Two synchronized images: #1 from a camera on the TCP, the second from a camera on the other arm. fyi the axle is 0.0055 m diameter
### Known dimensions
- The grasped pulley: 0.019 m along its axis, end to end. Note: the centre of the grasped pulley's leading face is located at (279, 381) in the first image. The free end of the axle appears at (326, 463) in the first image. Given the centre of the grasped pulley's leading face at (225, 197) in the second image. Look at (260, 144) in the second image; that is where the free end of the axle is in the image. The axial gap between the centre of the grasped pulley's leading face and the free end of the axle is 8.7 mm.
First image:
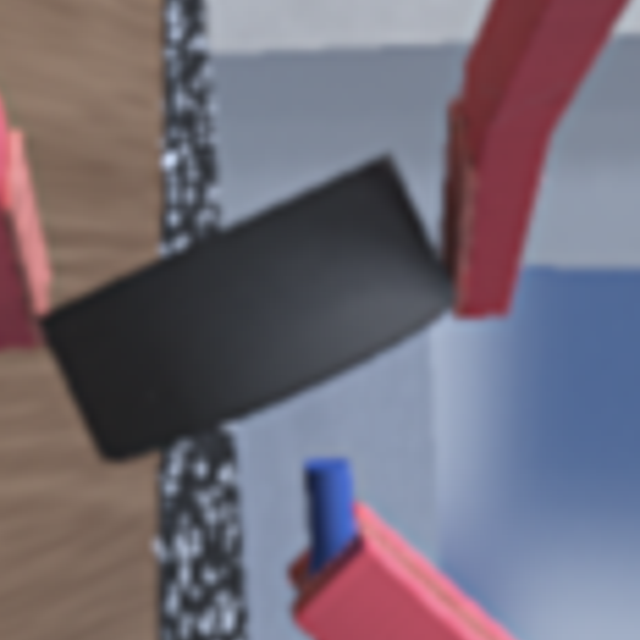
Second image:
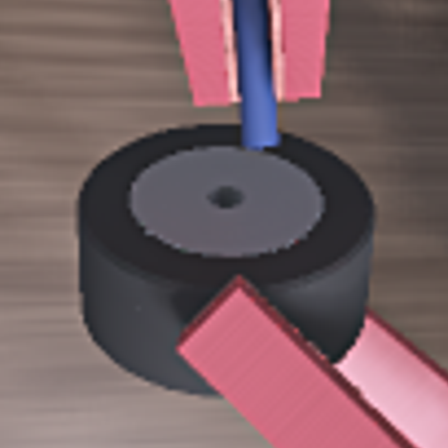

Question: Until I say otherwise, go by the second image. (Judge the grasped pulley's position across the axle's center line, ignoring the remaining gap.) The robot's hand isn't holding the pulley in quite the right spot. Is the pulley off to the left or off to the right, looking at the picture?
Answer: It's off to the left.
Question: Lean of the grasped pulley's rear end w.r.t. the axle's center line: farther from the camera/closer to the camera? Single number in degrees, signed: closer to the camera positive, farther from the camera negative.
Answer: -21
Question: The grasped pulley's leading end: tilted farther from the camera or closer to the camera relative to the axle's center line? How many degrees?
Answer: 21° closer
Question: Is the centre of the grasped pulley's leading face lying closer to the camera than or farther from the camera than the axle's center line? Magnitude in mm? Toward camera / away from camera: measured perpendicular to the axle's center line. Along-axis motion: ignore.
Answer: 4.8 mm farther
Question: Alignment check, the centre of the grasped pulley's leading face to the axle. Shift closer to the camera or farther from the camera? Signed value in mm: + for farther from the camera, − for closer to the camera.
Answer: -4.8
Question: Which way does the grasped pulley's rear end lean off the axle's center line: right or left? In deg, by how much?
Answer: 5° left
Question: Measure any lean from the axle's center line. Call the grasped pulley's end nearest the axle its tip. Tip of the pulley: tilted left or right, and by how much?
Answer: Right by 5°
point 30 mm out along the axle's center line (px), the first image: (309, 203)
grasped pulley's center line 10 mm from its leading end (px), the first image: (243, 304)
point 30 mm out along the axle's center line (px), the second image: (274, 339)
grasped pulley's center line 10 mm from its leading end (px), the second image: (224, 250)
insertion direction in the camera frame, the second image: [-0.08, -0.99, -0.11]
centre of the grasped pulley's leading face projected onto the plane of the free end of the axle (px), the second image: (221, 141)
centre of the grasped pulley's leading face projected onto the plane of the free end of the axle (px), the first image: (284, 453)
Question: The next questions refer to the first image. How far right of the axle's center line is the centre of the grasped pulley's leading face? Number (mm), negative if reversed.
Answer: -4.9
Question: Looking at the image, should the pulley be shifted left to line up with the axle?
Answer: No
